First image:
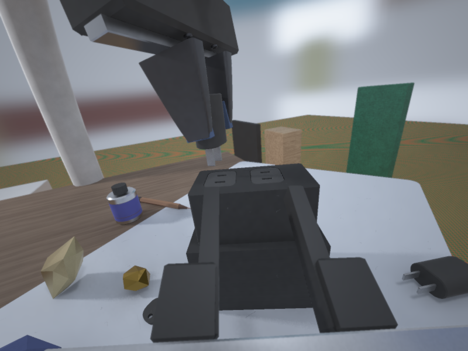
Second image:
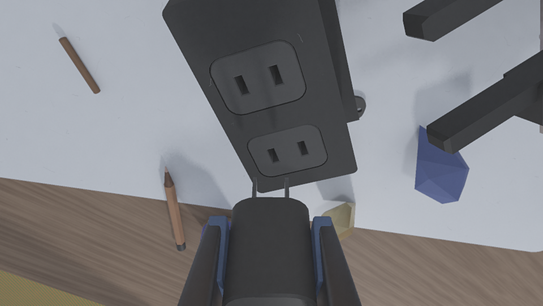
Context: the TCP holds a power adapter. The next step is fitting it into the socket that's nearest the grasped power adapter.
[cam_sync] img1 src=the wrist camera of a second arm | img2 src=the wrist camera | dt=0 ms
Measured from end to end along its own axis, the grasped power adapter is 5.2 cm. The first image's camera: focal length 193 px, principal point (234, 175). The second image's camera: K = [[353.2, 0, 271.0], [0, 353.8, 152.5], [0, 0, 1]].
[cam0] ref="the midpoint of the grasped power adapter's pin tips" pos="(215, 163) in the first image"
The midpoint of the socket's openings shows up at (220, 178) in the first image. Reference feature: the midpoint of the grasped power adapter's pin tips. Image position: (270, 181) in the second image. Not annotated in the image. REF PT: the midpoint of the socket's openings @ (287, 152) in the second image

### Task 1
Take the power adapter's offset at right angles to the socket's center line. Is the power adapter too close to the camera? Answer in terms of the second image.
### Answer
No.
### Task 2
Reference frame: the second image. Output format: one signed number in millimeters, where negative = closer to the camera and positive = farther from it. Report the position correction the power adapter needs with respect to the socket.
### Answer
-6.7
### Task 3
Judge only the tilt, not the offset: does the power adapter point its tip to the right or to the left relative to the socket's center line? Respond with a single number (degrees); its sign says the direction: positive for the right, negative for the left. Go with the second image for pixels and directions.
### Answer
0.3
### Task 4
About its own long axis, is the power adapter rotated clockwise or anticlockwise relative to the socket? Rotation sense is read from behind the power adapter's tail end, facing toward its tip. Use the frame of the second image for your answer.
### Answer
clockwise
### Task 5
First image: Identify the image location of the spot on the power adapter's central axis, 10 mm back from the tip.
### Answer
(213, 151)
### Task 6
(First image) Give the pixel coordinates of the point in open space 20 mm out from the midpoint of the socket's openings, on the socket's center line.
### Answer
(217, 154)
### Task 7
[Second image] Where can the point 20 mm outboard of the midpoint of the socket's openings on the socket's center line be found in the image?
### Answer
(289, 188)
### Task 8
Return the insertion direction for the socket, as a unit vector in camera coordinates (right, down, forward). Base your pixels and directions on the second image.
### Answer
[0.00, -0.68, 0.74]
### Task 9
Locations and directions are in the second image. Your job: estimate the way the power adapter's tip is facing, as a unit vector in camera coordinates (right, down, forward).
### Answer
[0.01, -0.69, 0.73]
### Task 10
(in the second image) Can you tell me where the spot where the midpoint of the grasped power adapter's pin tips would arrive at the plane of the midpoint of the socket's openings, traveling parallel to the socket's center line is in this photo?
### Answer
(270, 164)
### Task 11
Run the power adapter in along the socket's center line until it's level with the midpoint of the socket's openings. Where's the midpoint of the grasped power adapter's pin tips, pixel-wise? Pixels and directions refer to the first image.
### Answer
(216, 174)
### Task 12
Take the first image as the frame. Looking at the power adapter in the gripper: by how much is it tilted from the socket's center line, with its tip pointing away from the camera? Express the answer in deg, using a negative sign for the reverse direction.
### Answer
-0.6
